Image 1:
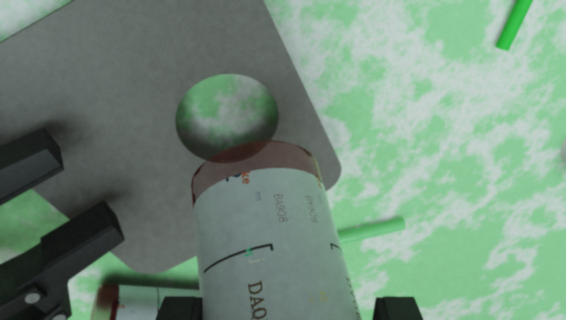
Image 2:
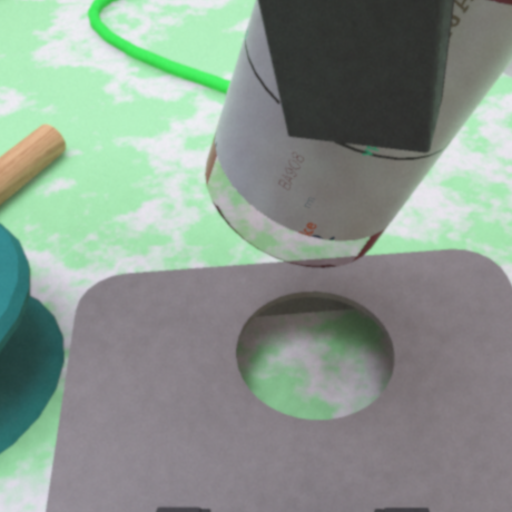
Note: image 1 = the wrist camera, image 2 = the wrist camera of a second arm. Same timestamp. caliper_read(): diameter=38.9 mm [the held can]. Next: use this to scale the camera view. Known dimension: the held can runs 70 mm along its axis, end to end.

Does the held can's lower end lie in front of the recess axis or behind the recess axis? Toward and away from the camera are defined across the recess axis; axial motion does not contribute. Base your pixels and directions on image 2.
Behind
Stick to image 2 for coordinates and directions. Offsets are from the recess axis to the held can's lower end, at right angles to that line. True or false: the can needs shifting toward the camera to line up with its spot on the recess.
True
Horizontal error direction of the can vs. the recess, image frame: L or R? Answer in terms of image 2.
L
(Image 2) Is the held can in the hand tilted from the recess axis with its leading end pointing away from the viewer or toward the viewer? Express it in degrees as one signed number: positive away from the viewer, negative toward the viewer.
6
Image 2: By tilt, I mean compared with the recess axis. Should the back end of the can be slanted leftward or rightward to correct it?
It should be slanted leftward.
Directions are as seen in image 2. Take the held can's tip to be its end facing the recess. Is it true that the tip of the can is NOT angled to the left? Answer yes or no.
no
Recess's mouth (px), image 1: (228, 121)
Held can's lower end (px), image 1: (254, 174)
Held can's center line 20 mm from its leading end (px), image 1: (265, 233)
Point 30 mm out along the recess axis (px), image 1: (238, 165)
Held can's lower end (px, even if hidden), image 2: (294, 197)
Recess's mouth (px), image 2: (315, 349)
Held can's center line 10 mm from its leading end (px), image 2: (311, 163)
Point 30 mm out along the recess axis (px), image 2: (322, 270)
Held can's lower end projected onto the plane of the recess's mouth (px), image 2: (289, 332)
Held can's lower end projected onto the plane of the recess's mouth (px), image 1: (235, 103)
